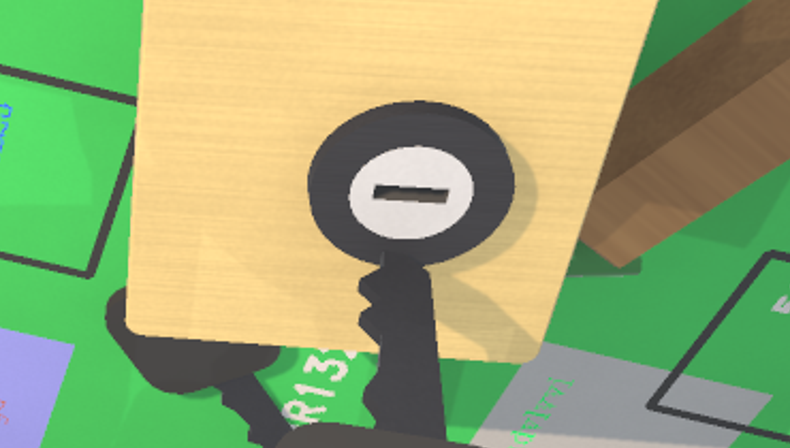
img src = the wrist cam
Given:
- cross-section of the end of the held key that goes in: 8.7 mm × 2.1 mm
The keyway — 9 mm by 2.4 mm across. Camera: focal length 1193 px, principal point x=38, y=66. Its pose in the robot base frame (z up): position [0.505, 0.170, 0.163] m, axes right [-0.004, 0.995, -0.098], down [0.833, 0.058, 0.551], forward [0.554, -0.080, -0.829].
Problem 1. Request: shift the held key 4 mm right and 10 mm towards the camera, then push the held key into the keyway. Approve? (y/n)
No. Swing the held key's tail end 5 degrees right and 3 degrees away from the camera, pivoting on its tip. Then make that move, and push it straight in.
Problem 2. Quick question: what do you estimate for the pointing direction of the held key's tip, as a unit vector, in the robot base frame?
[0.01, 0.10, -0.99]
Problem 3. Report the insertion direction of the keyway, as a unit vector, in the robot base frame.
[0.00, 0.00, -1.00]
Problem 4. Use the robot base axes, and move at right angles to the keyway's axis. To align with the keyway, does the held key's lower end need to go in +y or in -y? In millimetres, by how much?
+y, 1 mm
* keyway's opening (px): x=410, y=194
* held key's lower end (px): x=391, y=257
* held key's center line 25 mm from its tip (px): x=401, y=408
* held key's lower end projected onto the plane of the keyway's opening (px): x=391, y=256
